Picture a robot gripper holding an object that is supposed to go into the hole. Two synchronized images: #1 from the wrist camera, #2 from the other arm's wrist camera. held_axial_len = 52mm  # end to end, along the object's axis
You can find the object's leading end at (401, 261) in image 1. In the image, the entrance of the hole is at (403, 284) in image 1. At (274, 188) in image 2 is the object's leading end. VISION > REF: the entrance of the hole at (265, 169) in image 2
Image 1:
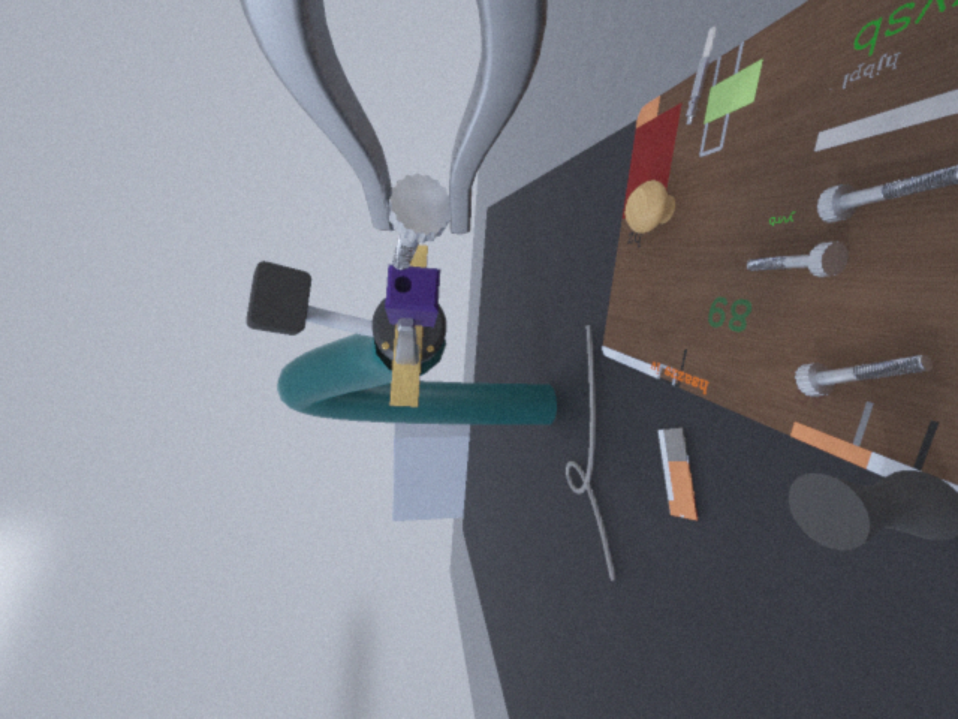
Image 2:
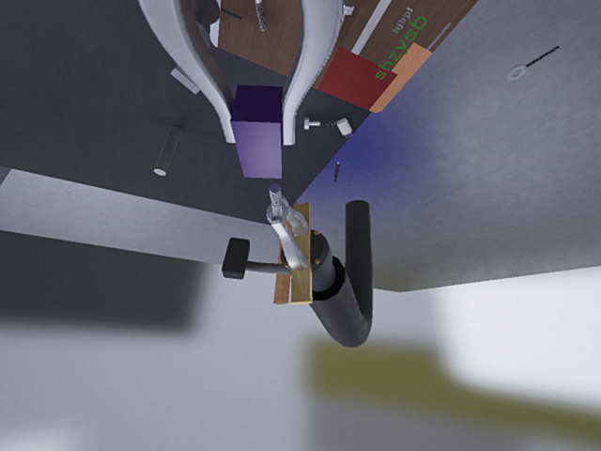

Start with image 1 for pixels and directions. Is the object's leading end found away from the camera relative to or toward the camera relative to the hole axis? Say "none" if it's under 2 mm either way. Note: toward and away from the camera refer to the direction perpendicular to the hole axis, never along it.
Away

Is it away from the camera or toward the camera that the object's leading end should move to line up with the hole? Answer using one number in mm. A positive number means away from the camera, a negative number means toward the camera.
-4.7

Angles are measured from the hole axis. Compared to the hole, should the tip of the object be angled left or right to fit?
Right.

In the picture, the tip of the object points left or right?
left
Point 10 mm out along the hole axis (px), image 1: (402, 277)
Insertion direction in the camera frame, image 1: [-0.14, 0.11, 0.98]
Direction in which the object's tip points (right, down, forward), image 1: [-0.29, 0.09, 0.95]
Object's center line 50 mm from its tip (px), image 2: (277, 214)
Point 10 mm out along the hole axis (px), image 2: (267, 179)
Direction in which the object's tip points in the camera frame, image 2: [0.02, -0.31, -0.95]
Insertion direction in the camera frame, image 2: [0.02, -0.45, -0.89]
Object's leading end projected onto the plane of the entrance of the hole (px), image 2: (273, 170)
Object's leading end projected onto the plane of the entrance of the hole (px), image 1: (402, 274)
